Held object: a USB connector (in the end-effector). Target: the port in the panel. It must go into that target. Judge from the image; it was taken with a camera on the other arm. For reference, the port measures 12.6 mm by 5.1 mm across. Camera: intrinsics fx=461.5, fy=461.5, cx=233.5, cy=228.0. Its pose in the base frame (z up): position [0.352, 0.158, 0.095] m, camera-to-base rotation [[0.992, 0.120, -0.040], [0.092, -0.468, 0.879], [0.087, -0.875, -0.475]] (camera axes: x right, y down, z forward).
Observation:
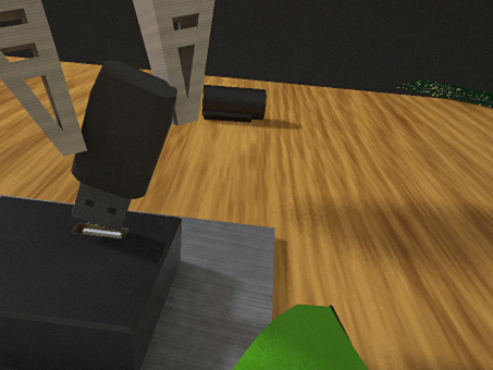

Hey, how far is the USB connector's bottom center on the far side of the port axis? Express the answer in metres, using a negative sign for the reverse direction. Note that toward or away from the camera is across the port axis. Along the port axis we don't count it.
-0.001

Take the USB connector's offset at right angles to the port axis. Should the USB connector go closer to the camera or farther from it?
Farther

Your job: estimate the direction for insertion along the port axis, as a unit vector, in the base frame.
[0.00, 0.00, -1.00]

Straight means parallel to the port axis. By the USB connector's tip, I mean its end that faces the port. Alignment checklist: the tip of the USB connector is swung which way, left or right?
left

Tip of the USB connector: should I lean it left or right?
Right.

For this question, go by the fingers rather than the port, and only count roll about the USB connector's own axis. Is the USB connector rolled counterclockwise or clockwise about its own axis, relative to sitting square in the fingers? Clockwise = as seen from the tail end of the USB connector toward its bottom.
Clockwise

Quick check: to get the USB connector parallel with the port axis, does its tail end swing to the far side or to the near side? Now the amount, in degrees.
12.1 degrees to the far side

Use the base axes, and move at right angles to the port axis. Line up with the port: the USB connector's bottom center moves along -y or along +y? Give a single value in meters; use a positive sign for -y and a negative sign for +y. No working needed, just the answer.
-0.001

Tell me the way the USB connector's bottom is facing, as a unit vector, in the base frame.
[-0.32, 0.09, -0.94]

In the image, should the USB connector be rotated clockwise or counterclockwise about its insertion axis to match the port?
clockwise

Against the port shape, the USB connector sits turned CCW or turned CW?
CCW
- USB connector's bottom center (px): (97, 219)
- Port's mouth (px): (100, 230)
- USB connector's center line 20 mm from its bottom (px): (118, 151)
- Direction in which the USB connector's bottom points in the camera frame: [-0.39, 0.74, 0.54]
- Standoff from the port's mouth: 0.004 m
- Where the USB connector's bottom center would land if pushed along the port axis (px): (98, 232)
